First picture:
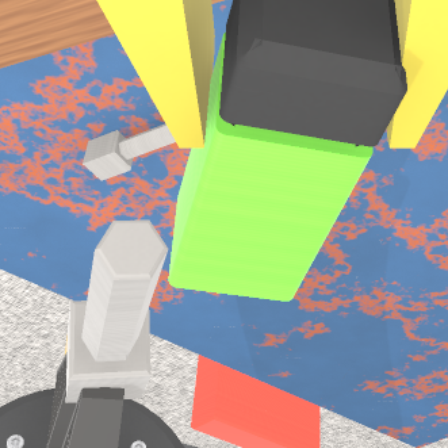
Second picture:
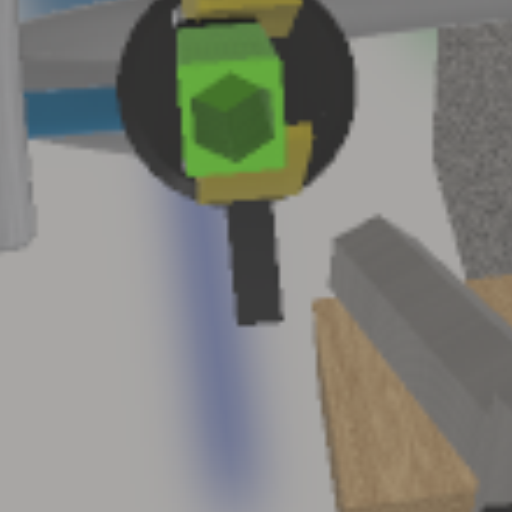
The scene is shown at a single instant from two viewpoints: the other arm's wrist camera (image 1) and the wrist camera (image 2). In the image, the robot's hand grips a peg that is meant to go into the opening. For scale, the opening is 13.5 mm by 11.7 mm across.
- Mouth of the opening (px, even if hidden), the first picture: (233, 246)
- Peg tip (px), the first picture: (132, 247)
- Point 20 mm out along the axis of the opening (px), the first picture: (207, 312)
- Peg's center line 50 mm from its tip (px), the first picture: (110, 335)
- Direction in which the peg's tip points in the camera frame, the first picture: [0.25, -0.52, -0.82]
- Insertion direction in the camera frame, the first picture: [0.26, -0.63, -0.73]
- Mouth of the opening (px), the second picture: (233, 118)
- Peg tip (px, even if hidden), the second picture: (370, 260)
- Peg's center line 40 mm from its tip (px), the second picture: (509, 411)
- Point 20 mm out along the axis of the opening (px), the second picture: (242, 156)
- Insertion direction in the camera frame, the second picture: [-0.14, -0.26, 0.96]
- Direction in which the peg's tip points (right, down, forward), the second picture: [-0.28, -0.24, 0.93]
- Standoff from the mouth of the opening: 28 mm
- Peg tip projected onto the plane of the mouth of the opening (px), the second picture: (335, 191)
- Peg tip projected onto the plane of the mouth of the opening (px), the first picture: (154, 148)
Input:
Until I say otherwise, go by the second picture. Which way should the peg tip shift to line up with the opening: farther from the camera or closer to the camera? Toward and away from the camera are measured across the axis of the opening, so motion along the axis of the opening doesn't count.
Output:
Closer
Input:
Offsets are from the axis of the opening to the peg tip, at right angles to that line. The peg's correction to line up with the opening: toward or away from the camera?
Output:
Toward
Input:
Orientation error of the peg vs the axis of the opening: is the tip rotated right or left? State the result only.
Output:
Left
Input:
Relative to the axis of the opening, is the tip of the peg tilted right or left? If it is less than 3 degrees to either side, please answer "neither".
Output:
Left
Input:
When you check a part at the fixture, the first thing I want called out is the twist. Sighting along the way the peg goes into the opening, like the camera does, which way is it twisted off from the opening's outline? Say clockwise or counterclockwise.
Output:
clockwise
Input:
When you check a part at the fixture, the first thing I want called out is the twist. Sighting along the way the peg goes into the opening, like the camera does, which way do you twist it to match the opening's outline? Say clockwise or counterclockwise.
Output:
counterclockwise
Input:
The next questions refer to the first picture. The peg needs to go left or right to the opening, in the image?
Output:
Right
